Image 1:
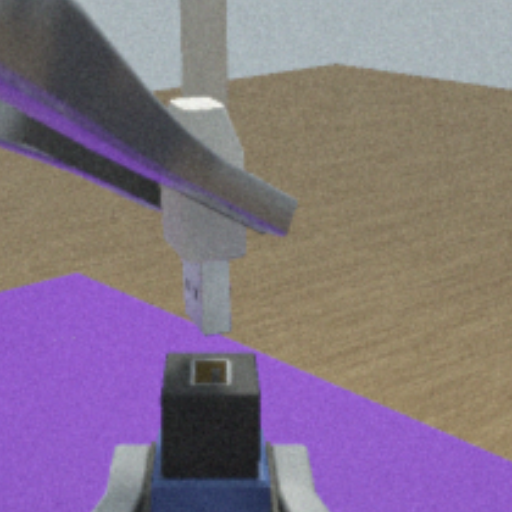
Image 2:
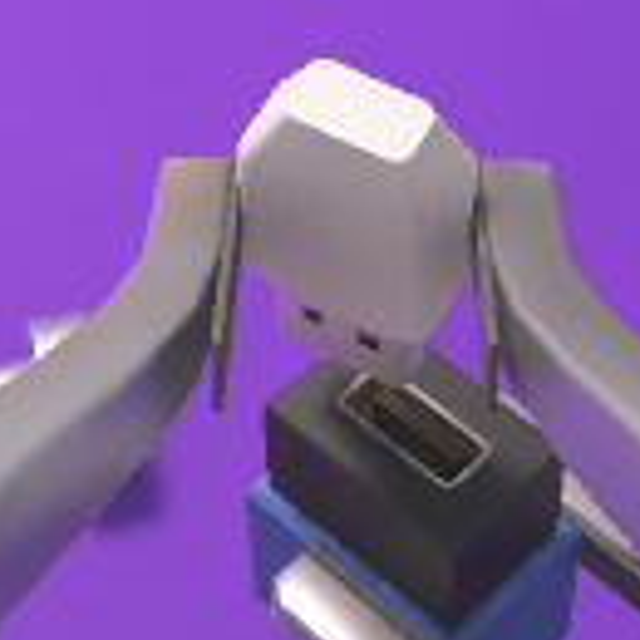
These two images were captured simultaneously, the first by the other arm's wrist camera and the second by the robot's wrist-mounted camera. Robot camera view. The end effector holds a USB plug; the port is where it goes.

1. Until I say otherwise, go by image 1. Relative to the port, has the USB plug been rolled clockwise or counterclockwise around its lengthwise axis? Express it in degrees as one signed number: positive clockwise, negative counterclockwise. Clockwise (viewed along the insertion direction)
-15
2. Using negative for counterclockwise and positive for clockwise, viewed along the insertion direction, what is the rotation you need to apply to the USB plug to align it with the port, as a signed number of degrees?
+15°
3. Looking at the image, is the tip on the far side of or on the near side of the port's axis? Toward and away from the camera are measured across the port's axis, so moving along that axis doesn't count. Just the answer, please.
far side
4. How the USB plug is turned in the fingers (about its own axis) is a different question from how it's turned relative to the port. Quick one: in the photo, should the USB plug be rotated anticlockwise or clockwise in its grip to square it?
It should be rotated anticlockwise in its grip.
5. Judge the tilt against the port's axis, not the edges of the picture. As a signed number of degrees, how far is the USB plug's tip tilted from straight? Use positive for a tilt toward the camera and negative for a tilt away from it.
-5°
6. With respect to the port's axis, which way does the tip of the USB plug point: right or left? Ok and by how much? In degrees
right, 3°
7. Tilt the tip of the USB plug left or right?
Left
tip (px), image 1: [207, 322]
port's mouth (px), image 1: [210, 372]
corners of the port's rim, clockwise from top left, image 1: [195, 360], [226, 360], [227, 384], [193, 384]
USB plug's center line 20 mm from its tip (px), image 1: [201, 194]
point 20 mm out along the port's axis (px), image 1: [210, 241]
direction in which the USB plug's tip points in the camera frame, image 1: [0.05, 0.89, 0.45]
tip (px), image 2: [352, 343]
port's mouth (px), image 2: [413, 425]
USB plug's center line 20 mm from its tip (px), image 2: [355, 210]
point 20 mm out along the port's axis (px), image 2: [415, 282]
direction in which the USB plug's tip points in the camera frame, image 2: [-0.01, 0.59, 0.81]
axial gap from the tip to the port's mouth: 6.0 mm
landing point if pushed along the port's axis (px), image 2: [352, 384]
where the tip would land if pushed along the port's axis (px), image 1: [208, 359]
